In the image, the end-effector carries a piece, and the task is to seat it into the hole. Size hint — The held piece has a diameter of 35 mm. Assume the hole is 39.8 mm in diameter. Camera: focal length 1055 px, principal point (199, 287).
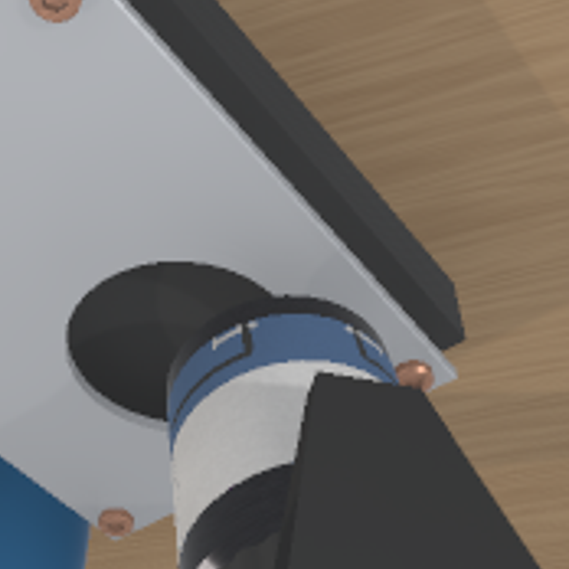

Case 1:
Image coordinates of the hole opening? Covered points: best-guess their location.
(182, 353)

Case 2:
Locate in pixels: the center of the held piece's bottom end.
(277, 381)

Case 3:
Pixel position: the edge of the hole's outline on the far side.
(182, 433)

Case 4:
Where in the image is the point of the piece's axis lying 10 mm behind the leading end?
(286, 423)

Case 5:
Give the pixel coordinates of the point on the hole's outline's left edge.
(65, 348)

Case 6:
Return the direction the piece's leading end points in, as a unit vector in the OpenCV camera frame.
[-0.07, -0.55, 0.83]

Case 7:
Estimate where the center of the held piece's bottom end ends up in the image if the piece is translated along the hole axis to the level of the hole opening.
(277, 332)

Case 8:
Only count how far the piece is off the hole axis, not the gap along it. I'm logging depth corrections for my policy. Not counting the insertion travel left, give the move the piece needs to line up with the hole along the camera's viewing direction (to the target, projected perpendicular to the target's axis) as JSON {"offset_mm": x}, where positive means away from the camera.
{"offset_mm": 5.6}

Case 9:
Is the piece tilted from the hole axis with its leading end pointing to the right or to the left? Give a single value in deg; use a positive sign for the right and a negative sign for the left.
-7

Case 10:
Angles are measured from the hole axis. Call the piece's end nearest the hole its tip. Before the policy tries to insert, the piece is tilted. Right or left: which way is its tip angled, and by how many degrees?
Left, 7 degrees

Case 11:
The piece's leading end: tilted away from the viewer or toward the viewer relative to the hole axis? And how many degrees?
7° away

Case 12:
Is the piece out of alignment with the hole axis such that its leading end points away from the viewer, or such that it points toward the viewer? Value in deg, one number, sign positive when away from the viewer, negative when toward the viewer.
7

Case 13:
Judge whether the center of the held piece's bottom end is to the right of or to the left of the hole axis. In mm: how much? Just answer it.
15.5 mm right

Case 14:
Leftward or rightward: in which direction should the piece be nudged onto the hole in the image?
Leftward
